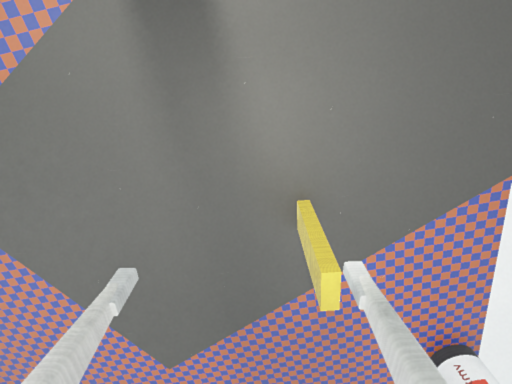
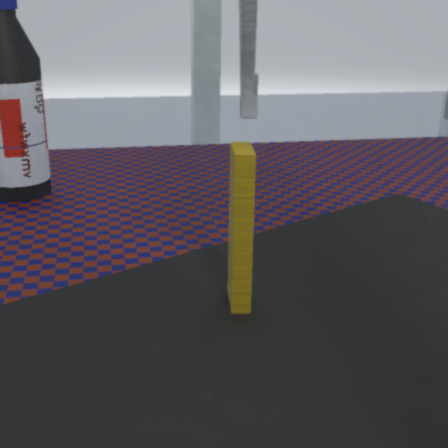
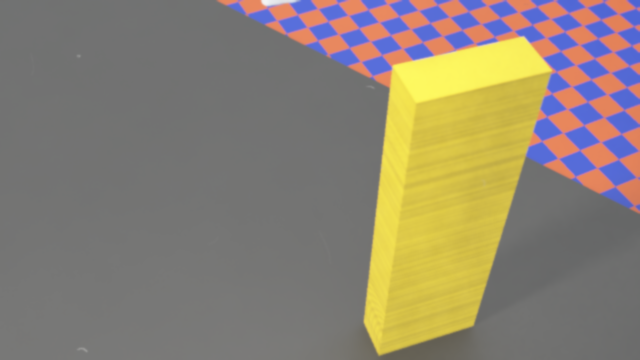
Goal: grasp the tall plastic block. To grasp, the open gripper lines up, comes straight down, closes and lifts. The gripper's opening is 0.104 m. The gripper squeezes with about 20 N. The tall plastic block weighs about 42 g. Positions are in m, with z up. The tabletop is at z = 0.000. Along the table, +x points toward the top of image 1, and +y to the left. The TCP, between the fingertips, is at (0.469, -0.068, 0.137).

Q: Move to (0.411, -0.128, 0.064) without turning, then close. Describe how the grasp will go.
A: It's held firmly, and lifts cleanly.
